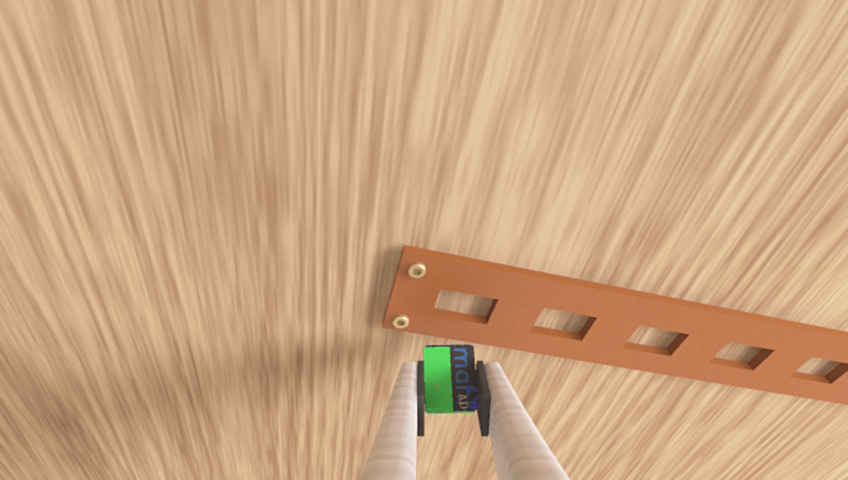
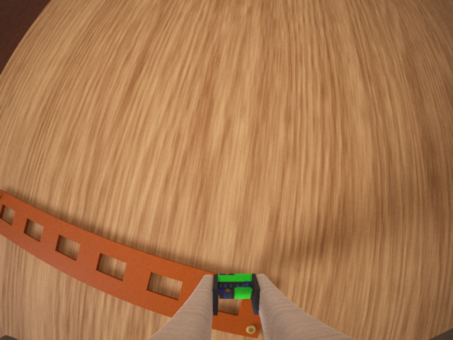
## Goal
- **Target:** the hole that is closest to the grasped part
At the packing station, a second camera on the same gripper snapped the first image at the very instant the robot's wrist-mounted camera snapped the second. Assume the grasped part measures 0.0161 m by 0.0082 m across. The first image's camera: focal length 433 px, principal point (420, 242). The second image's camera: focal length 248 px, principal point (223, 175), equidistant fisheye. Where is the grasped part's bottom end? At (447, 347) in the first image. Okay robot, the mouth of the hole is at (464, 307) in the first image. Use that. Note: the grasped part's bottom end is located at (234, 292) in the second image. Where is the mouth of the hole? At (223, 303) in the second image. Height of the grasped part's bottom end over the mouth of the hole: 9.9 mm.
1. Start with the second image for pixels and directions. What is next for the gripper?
Swing the grasped part's rear end 26 degrees toward the bottom of the picture, pivoting on its leading end. Twist it 14 degrees clockwise, as seen from its rear end. Move the grasped part 6.0 mm left and 8.7 mm toward the bottom of the picture. Then push it straight in.
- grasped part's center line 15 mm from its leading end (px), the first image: (450, 394)
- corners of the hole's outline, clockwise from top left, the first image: (440, 288), (498, 299), (486, 324), (431, 314)
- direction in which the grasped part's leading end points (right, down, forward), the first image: [-0.03, -0.88, 0.48]
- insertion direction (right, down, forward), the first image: [-0.01, -0.58, 0.82]
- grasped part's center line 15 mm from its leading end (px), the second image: (234, 284)
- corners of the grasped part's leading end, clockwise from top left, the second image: (221, 286), (247, 286), (247, 297), (221, 297)
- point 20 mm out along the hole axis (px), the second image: (223, 312)
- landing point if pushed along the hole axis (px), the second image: (234, 288)
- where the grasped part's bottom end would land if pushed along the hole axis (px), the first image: (446, 325)
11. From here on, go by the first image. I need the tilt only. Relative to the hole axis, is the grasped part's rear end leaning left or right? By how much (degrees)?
2 degrees left
